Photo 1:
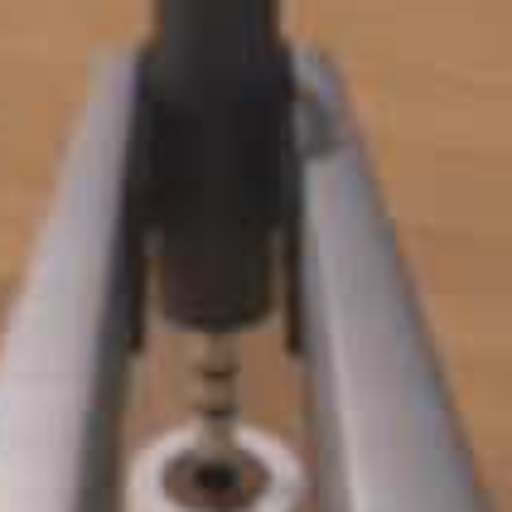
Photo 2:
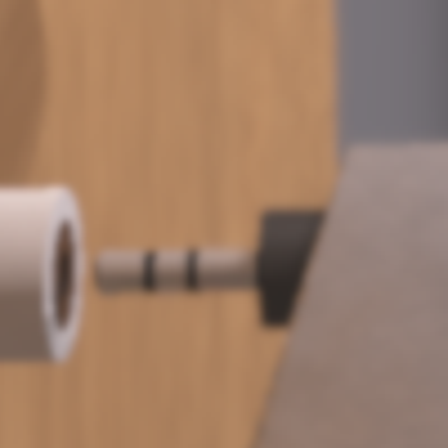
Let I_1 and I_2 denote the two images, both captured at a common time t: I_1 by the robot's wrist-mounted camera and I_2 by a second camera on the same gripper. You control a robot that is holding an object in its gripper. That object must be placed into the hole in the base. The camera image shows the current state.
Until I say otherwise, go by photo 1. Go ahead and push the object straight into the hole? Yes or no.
Yes. It's lined up and straight, so slide it straight in.
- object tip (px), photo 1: (215, 450)
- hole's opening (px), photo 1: (215, 478)
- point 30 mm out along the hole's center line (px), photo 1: (216, 146)
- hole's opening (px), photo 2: (64, 274)
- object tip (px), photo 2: (96, 273)
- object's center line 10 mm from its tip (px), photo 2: (215, 270)
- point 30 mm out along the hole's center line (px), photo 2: (423, 265)
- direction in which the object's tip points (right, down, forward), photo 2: [-1.00, 0.02, -0.01]
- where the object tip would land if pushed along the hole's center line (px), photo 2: (64, 274)
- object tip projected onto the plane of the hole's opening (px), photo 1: (215, 478)
